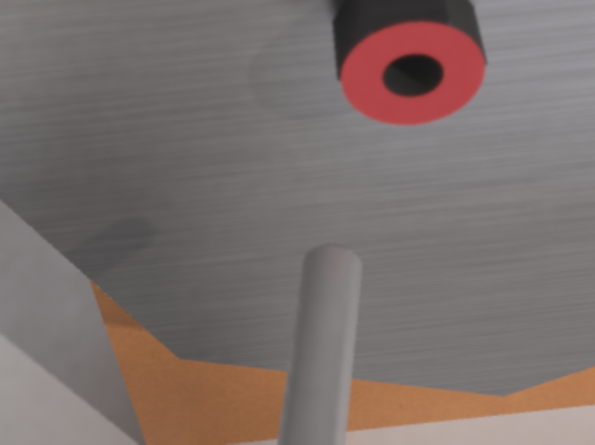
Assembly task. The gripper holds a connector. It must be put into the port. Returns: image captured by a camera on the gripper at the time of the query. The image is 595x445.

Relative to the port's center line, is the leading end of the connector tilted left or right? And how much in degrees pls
right, 10°
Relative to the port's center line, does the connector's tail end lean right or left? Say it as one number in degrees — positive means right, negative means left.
-10
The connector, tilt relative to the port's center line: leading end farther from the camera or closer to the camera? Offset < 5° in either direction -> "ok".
ok
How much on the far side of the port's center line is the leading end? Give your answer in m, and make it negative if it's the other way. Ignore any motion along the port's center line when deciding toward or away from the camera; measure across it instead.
0.009
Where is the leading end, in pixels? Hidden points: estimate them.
[333, 256]
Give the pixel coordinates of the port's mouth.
[413, 75]
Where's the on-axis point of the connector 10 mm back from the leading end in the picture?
[316, 398]
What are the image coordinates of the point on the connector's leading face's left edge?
[313, 255]
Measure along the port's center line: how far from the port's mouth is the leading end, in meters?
0.008 m
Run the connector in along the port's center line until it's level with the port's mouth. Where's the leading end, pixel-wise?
[327, 167]
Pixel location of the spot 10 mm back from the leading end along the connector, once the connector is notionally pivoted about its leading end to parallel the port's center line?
[343, 396]
